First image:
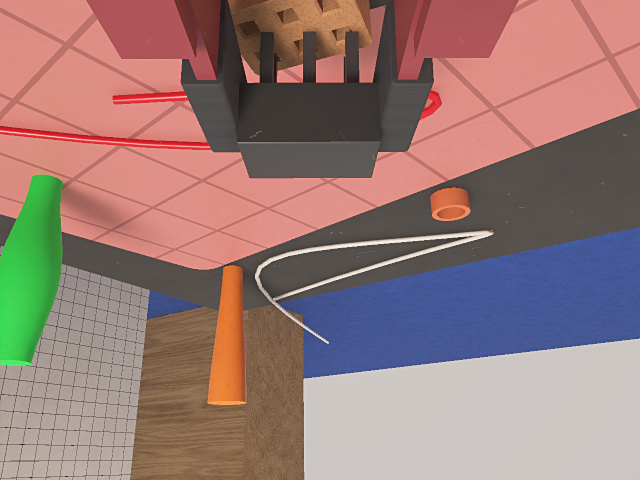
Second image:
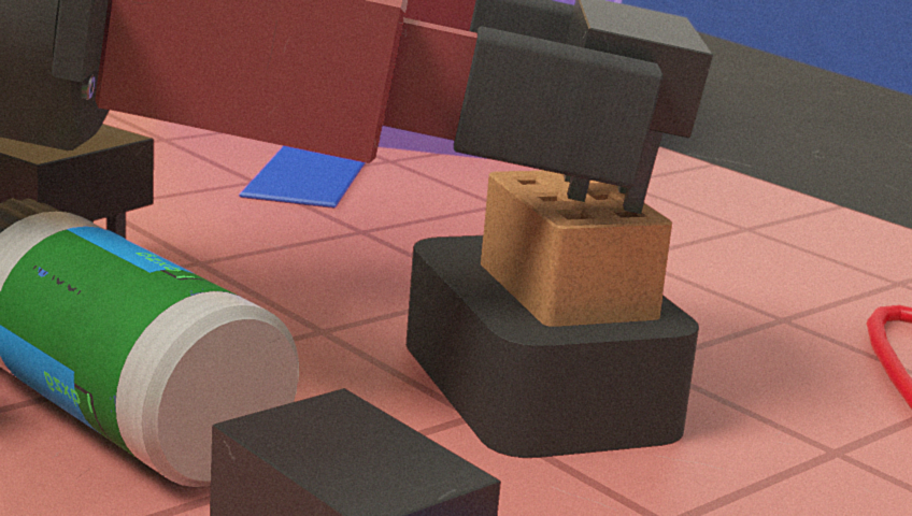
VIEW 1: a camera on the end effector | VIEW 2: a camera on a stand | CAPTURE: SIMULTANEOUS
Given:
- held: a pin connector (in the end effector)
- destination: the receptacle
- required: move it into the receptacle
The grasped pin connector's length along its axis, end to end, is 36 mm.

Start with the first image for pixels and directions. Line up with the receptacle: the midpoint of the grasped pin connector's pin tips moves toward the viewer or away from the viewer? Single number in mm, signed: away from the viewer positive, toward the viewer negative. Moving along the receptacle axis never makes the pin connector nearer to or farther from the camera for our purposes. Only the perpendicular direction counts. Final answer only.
-4.7

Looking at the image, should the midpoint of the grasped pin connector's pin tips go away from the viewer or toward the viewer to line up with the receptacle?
Toward
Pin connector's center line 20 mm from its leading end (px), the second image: (622, 97)
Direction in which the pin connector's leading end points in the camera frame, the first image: [0.00, -0.97, 0.26]
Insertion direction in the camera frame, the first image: [-0.02, -0.92, 0.38]
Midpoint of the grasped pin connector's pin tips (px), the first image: (309, 48)
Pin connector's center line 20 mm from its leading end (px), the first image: (309, 109)
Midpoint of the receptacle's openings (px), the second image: (577, 195)
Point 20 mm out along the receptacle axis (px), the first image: (296, 89)
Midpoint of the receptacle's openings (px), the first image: (296, 32)
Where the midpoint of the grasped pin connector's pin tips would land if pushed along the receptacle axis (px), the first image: (309, 44)
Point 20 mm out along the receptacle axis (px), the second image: (587, 104)

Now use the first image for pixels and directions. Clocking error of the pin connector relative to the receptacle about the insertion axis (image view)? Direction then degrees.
CW 21 deg

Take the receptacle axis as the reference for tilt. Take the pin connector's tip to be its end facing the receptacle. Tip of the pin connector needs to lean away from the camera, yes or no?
Yes

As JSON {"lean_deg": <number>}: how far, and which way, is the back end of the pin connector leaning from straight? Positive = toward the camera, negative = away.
{"lean_deg": -7}

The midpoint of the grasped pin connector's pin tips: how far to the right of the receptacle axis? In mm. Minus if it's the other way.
4.0
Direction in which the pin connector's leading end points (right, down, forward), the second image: [-0.21, 0.92, 0.34]
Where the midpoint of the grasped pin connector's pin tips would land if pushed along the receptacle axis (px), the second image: (598, 192)
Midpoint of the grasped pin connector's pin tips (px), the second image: (599, 186)
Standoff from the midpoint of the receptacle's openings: 1.4 mm
